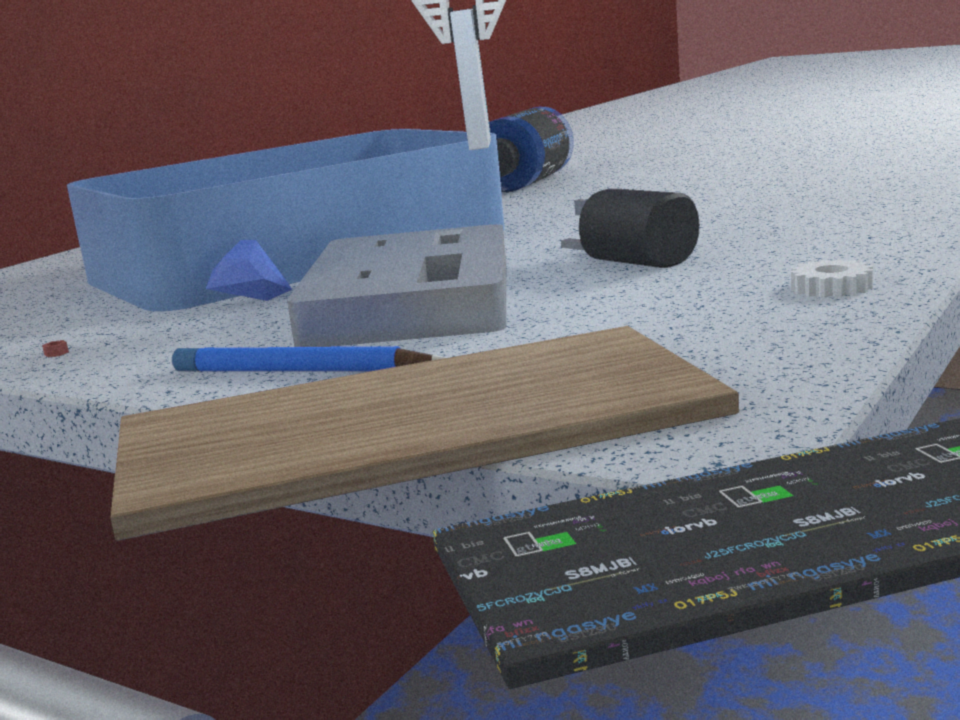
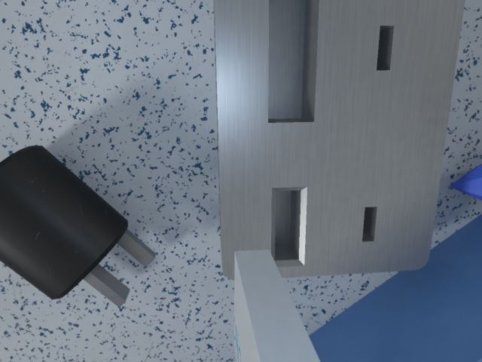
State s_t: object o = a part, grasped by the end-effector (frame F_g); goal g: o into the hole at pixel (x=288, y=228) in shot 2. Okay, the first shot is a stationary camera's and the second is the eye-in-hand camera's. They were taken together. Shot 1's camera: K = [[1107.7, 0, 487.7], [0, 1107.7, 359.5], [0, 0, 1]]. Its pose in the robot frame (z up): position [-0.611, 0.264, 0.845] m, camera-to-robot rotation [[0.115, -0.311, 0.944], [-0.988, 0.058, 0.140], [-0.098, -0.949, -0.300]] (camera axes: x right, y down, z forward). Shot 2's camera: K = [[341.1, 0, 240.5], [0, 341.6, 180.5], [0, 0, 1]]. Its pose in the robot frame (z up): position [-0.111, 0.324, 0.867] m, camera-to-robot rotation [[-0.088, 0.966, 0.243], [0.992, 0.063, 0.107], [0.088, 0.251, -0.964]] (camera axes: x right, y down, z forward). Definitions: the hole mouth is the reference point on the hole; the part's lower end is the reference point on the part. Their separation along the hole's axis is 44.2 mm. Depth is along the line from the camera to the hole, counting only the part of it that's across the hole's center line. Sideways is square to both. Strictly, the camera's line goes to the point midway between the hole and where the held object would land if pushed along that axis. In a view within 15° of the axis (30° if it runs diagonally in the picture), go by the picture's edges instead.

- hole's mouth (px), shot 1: (448,236)
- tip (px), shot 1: (480,145)
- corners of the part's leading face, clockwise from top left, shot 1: (473,143), (490,140), (487,147), (470,150)
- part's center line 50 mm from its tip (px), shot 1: (466,42)
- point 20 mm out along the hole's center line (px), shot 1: (443,198)
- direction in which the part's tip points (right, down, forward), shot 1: [0.13, 0.94, 0.30]
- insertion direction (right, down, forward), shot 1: [0.10, 0.95, 0.30]
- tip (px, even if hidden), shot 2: (250,298)
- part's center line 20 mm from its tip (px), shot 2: (263,348)
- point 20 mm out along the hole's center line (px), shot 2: (301,249)
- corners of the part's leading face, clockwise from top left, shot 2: (236,251), (267,250), (264,340), (235,342)
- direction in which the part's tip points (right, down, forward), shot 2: [-0.12, -0.25, 0.96]
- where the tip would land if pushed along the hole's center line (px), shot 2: (238,235)
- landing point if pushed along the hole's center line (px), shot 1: (489,232)

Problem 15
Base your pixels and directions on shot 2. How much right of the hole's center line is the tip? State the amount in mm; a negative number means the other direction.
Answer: -20

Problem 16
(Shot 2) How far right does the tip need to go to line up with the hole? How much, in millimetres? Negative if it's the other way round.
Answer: 20

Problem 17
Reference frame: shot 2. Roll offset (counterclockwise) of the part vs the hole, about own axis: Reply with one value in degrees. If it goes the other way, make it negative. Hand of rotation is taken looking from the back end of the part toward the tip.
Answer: -1

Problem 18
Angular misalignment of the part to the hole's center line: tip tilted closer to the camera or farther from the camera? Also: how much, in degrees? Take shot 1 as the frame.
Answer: 0°
